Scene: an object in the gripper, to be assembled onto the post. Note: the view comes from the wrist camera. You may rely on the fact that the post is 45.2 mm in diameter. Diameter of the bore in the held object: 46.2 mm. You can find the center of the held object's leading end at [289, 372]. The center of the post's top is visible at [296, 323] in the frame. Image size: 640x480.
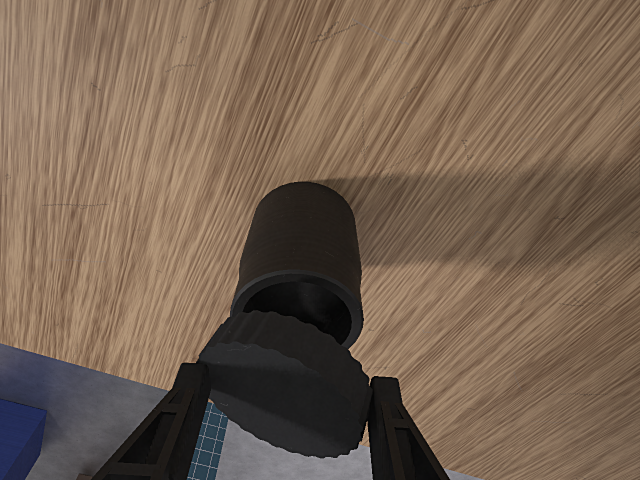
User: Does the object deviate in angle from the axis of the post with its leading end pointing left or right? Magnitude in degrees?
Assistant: right, 18 degrees
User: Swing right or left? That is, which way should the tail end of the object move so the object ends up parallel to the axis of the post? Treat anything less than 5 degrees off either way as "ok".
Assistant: right
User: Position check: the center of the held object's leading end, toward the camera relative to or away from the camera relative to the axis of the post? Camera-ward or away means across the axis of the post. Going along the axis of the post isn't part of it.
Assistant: away
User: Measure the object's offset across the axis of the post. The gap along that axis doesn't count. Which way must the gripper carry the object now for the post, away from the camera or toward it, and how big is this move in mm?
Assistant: Toward the camera, 3 mm.
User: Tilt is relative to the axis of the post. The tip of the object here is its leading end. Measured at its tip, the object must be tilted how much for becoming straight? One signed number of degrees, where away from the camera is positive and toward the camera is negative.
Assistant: +4°
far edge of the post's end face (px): [293, 365]
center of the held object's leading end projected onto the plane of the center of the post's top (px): [293, 329]
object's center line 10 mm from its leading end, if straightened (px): [287, 402]
